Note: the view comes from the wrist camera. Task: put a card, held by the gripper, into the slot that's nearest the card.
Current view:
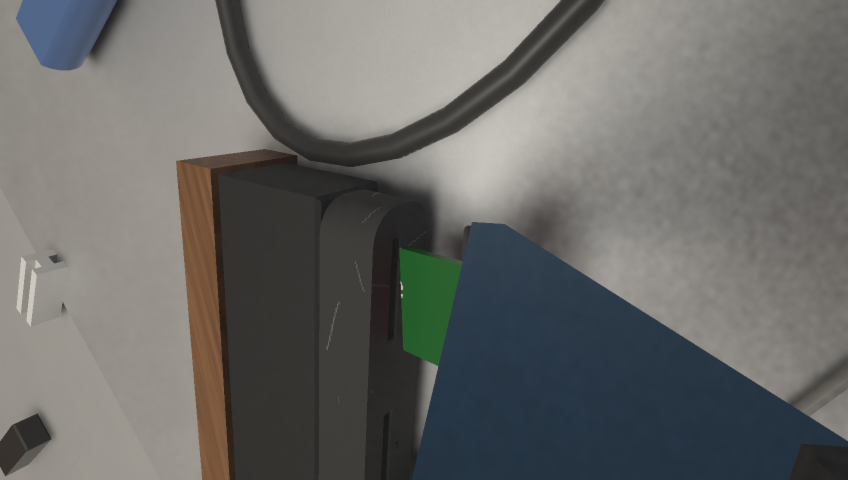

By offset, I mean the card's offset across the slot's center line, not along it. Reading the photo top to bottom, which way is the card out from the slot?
Toward the bottom
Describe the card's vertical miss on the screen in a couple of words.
Too far down
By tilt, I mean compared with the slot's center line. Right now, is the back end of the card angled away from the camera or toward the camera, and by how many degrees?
Toward the camera, 16 degrees
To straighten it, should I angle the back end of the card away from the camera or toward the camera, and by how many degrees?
Away from the camera, 16 degrees
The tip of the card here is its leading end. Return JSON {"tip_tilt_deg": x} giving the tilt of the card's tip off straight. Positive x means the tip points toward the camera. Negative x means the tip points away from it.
{"tip_tilt_deg": -16}
